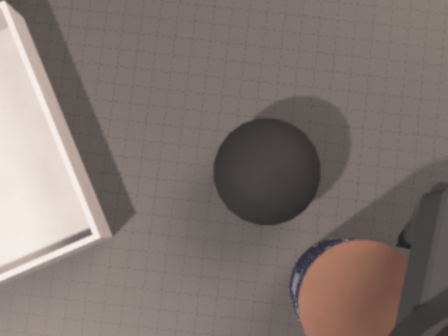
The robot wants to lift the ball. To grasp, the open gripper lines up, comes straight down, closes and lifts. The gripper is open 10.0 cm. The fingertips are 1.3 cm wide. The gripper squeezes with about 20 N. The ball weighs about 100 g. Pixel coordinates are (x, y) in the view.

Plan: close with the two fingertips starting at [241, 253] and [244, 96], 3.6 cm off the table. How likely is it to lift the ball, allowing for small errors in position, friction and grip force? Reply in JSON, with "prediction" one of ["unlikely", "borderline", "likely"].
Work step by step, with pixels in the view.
Way in: clear.
The fingers overlap it by 3.0 cm from their tips.
Width at the pads: 6.4 cm
Once gripped, the pads press on it about 20° from head-on.
Weight: about 100 g
Center of mass: [267, 171], 1.5 cm horizontally from the middle of where it's gripped
The pads can hold that.
Answer: {"prediction": "likely"}
